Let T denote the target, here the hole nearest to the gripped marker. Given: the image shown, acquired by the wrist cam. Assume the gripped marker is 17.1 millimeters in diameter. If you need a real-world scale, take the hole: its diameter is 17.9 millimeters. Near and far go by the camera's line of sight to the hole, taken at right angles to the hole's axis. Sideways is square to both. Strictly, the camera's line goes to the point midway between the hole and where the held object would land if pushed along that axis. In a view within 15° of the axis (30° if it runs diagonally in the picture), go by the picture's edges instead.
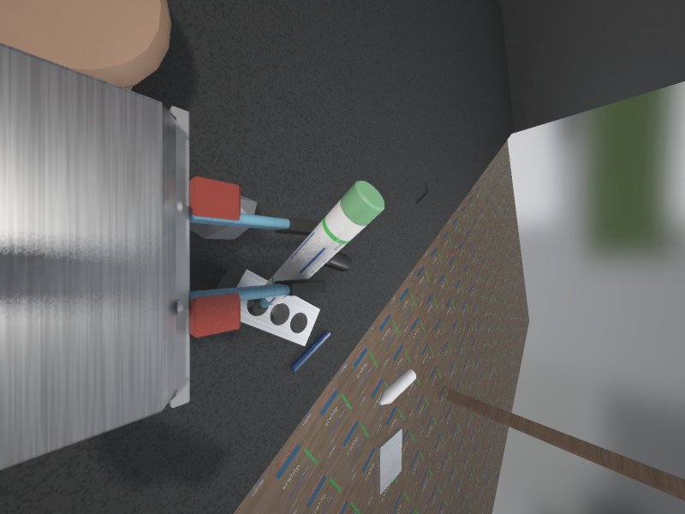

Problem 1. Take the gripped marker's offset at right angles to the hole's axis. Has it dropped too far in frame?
Yes

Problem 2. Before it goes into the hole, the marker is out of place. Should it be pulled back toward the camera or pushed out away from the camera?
Pulled back

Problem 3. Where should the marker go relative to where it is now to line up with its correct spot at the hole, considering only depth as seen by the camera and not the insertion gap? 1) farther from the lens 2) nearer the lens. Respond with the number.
2

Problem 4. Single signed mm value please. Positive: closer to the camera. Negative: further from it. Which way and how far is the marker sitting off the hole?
-1.4

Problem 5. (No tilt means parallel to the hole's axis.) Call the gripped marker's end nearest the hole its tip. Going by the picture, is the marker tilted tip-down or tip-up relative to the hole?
tip-down
